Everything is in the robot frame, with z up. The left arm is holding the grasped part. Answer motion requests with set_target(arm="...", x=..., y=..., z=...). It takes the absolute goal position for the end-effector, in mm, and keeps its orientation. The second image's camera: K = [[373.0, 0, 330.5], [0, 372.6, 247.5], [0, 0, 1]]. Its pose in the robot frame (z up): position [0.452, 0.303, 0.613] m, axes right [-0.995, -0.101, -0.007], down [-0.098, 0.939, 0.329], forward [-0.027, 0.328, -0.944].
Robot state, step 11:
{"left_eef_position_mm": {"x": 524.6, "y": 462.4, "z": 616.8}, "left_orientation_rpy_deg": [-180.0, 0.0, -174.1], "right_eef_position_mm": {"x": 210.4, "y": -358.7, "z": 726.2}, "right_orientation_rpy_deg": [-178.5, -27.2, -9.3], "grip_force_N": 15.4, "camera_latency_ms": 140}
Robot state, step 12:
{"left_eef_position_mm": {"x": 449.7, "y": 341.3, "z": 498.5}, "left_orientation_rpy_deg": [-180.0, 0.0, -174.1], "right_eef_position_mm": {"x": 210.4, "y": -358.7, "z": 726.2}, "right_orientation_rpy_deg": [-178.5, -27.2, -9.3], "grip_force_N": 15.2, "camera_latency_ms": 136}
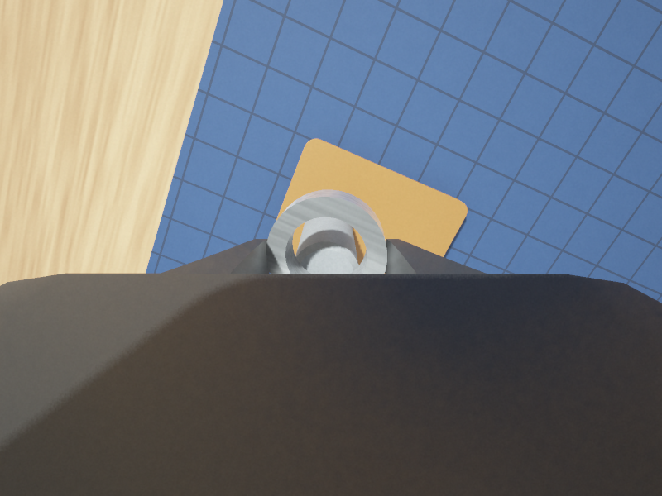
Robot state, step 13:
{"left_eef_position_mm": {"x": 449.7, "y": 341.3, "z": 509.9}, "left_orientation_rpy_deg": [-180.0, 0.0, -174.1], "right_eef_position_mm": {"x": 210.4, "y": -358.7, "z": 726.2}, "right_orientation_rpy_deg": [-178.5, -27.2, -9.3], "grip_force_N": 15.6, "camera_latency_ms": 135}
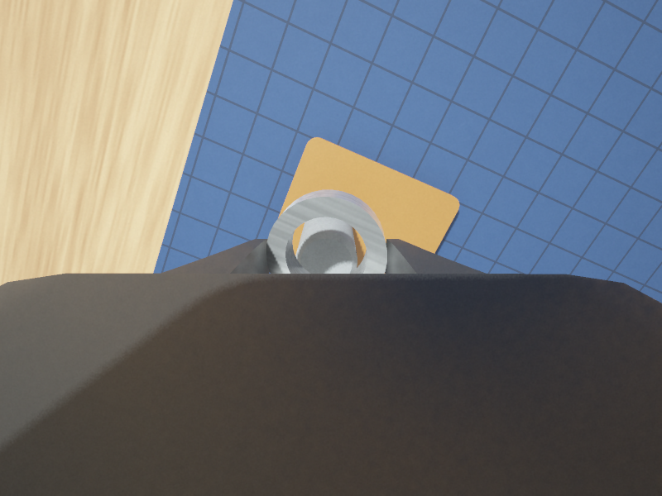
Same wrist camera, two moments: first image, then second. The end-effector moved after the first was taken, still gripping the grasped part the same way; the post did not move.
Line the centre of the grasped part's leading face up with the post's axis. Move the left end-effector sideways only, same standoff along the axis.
set_target(arm="left", x=449.7, y=353.5, z=509.9)
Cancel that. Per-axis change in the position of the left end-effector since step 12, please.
{"x": 0.0, "y": 0.0, "z": 11.4}
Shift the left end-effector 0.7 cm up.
set_target(arm="left", x=449.7, y=341.3, z=516.9)
